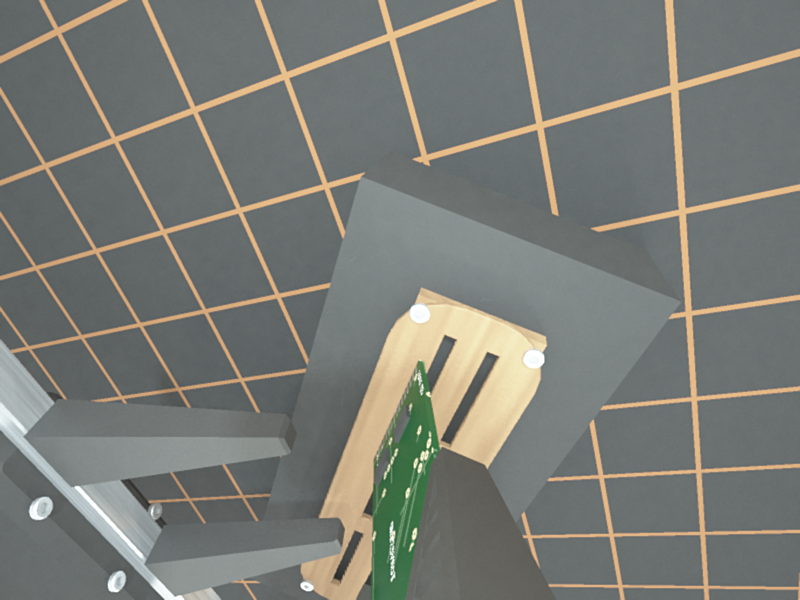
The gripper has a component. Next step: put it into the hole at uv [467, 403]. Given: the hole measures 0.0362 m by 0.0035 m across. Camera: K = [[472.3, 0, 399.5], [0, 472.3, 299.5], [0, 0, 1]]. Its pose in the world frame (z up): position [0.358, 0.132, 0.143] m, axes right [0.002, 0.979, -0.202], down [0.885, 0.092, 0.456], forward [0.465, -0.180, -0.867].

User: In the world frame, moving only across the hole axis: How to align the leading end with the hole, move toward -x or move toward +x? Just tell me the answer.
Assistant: -x
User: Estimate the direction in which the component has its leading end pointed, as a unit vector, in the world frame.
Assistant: [0.12, -0.24, -0.96]
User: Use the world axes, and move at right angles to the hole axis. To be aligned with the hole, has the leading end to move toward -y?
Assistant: no
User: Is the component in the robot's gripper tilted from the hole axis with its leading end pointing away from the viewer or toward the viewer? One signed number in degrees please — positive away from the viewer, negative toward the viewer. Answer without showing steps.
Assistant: 9
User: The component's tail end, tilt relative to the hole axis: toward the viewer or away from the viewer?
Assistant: toward
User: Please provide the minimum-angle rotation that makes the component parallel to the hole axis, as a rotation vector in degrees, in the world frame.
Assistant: [14, 7, 0]
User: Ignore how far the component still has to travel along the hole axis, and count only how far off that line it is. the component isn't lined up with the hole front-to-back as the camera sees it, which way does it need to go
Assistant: forward, toward the camera
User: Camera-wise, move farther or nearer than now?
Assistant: Nearer
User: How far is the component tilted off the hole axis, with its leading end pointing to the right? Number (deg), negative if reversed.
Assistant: -13
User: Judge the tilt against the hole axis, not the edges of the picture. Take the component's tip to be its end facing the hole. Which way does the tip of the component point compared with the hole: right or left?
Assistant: Left
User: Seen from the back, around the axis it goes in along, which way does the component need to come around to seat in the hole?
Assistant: Counterclockwise
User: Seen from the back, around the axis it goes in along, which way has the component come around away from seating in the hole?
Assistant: Clockwise
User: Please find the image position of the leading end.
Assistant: (397, 411)
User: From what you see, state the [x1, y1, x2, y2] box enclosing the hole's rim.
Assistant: [438, 352, 499, 448]
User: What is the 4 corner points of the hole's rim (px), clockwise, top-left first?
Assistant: (487, 352), (499, 357), (449, 448), (438, 444)
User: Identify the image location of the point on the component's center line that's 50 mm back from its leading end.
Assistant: (407, 574)
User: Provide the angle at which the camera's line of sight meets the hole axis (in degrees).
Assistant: 40°
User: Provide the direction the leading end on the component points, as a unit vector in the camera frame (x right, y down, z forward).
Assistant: [-0.04, -0.36, 0.93]
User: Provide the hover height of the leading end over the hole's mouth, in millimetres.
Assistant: 5.1 mm
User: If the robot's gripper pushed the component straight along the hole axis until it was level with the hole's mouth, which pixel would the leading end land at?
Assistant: (401, 399)
